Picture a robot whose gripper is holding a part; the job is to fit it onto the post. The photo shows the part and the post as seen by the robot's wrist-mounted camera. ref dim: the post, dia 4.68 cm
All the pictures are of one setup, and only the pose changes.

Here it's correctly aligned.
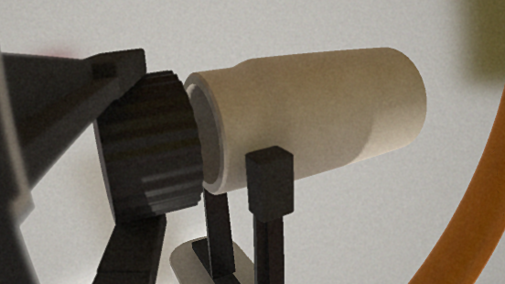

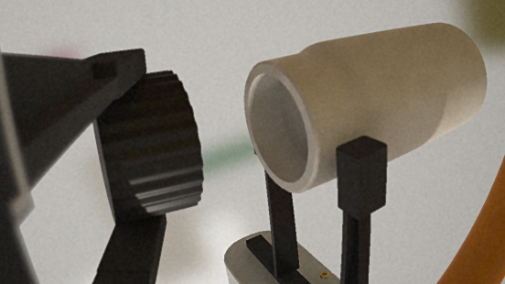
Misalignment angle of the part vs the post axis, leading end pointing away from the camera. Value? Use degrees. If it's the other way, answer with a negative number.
2
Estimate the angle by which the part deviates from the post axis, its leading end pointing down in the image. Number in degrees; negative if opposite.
5
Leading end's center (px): (178, 138)

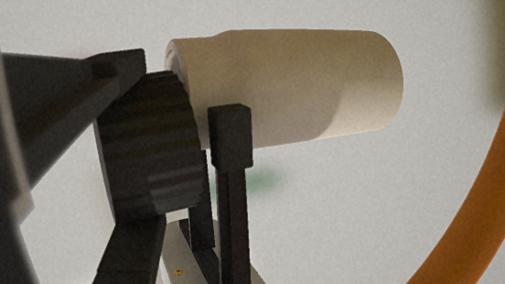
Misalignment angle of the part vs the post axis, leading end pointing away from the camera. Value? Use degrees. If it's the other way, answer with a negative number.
3
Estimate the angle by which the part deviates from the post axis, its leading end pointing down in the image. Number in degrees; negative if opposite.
-4
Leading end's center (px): (178, 138)

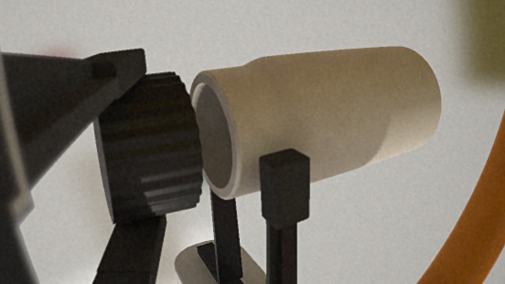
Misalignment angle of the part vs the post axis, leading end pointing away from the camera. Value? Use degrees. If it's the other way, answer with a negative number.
1
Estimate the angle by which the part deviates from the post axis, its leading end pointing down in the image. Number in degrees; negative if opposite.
2
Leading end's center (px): (178, 140)
